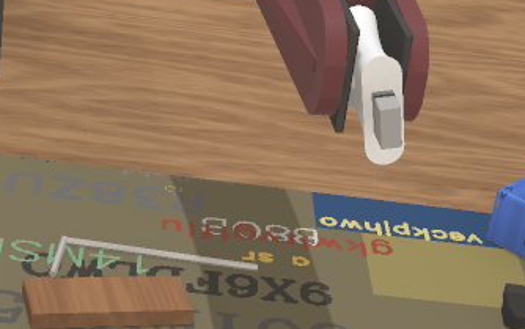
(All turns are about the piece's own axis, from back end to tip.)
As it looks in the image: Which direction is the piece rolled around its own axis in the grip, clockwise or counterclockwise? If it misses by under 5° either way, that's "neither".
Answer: Counterclockwise
